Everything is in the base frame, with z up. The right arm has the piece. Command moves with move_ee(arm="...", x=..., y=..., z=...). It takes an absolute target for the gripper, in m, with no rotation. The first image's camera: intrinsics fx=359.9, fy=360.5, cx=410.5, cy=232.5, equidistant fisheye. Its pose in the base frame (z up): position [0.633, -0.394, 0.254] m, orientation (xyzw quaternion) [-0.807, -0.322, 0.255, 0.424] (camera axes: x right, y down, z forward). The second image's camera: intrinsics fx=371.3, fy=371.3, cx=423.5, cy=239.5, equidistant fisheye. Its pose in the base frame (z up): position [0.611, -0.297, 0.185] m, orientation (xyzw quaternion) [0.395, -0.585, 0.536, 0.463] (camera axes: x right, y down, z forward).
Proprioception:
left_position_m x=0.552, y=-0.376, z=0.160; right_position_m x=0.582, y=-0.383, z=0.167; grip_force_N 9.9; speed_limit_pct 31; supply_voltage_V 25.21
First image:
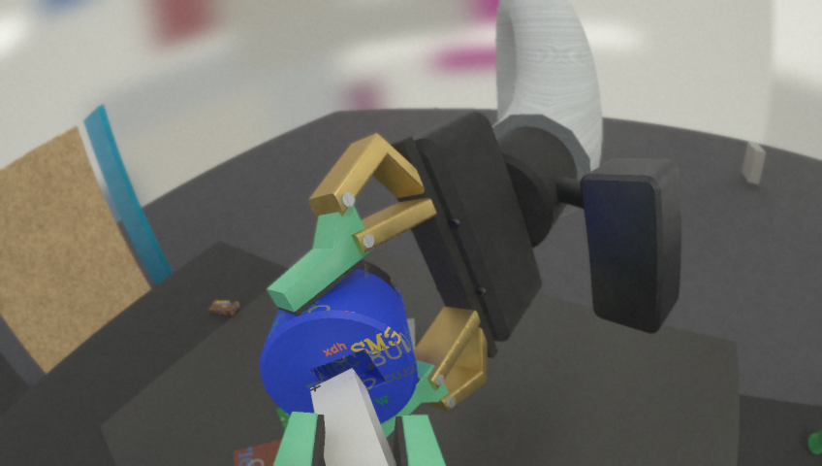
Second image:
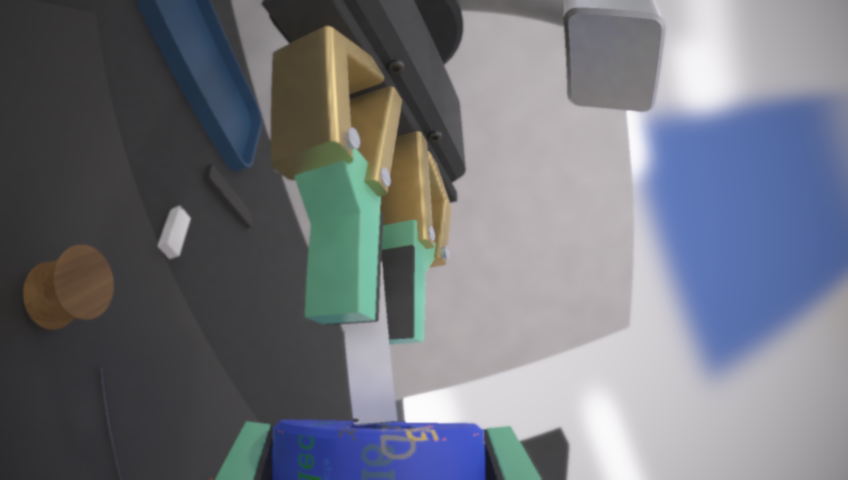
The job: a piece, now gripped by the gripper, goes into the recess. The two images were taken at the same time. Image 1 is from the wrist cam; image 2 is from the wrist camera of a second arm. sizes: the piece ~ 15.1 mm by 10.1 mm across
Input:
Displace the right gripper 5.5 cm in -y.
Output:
move_ee(arm="right", x=0.582, y=-0.438, z=0.167)
